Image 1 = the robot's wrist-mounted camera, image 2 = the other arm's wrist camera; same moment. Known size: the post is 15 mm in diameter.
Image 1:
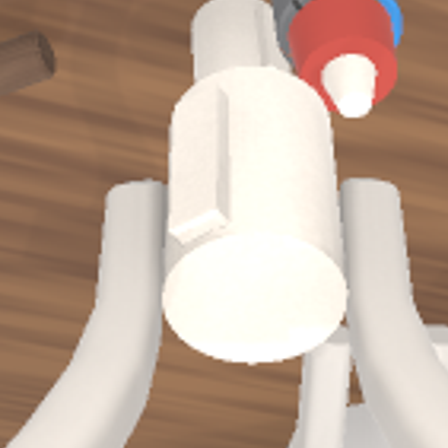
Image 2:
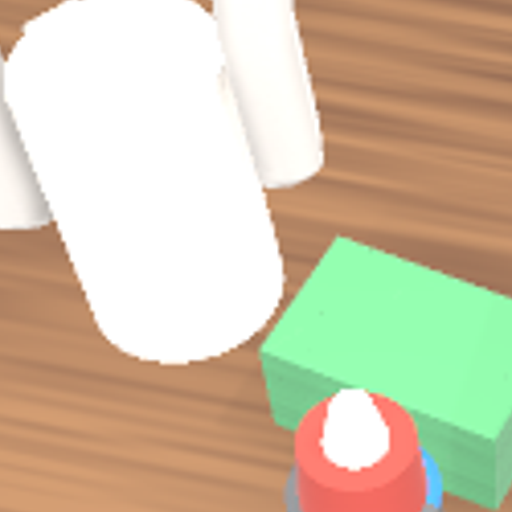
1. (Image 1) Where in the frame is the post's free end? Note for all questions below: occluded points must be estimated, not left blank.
(355, 105)
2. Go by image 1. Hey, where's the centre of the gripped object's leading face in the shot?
(250, 128)
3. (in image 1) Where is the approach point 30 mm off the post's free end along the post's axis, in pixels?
(390, 274)
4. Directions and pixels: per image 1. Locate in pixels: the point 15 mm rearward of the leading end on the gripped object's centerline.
(252, 212)
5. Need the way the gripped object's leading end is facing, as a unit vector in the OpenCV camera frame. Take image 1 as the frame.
[-0.02, -0.58, 0.81]
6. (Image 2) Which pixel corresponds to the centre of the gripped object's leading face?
(189, 290)
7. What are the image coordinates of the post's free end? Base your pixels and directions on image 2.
(351, 406)
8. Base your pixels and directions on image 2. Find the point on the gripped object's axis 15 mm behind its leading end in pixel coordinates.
(152, 179)
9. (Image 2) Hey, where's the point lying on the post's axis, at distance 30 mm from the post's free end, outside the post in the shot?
(322, 205)
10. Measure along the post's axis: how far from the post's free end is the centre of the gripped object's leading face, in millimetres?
12.1 mm
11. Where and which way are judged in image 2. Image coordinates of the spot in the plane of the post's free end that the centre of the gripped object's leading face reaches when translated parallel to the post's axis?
(208, 365)
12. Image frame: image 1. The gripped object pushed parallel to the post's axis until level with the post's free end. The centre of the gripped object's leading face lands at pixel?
(243, 66)
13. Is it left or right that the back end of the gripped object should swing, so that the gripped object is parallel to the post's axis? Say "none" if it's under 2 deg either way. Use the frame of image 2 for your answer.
right
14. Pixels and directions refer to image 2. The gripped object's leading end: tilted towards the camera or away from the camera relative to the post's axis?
towards
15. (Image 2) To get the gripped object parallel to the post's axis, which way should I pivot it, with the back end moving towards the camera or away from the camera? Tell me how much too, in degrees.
3 deg towards
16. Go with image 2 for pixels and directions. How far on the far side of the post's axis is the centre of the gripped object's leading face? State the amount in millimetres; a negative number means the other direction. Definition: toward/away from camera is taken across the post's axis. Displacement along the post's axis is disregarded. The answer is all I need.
9.0
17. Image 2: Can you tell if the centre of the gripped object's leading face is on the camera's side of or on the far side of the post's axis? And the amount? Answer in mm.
9.0 mm to the far side
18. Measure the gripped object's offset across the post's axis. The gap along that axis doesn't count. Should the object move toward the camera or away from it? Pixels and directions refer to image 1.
away
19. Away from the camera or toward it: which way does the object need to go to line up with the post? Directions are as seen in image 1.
away
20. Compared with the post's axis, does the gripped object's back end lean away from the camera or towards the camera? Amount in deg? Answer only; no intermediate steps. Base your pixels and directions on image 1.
3 deg towards
